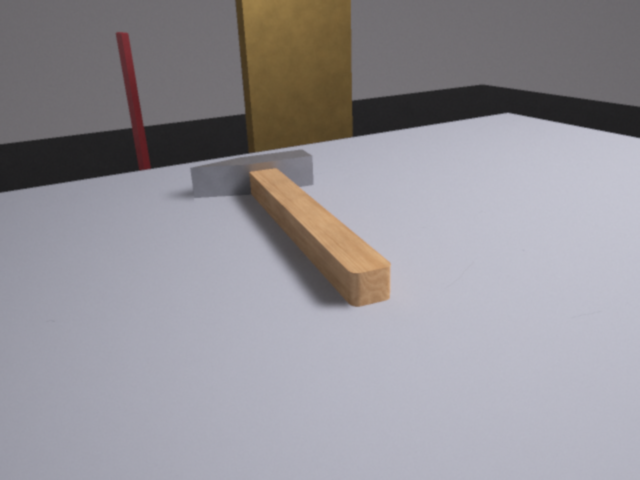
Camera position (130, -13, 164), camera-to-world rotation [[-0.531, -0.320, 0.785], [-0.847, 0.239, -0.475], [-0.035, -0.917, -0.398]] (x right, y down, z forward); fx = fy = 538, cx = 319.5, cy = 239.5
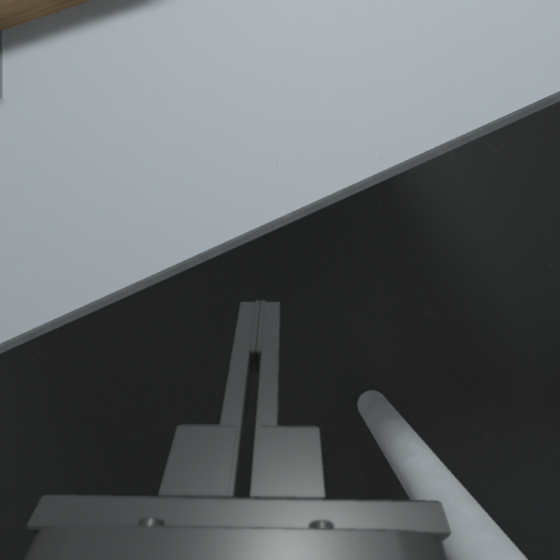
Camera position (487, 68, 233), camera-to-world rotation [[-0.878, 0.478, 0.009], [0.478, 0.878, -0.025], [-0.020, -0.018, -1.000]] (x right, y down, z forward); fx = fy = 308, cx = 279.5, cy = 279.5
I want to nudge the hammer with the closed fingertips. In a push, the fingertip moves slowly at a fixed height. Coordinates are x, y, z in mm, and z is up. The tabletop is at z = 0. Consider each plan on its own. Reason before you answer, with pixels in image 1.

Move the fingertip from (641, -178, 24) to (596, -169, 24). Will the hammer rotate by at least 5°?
Center of mass: (267, 177)
Path: (192, 165) to (200, 177)
Looking along the push, its line passes 63 mm right of the center of mass.
Pushing on the right turns it counterclockwise.
Answer: Yes

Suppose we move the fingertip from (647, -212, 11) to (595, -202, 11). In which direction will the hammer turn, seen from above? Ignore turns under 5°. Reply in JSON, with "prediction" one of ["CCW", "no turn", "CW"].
Center of mass: (267, 177)
Path: (223, 170) to (235, 184)
Looking along the push, its line passes 31 mm right of the center of mass.
Pushing on the right turns it counterclockwise.
Answer: {"prediction": "CCW"}

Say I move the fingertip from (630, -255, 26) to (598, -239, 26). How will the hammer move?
Center of mass: (267, 177)
Path: (267, 152) to (267, 161)
The line of the push goes through the center of mass.
That leaves almost no lever to turn it.
Answer: It slides along with almost no turn.

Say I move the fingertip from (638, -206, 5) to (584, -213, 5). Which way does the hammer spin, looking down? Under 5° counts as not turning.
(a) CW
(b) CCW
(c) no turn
Center of mass: (267, 177)
Path: (222, 178) to (251, 190)
Looking along the push, its line passes 17 mm right of the center of mass.
Pushing on the right turns it counterclockwise.
Answer: b
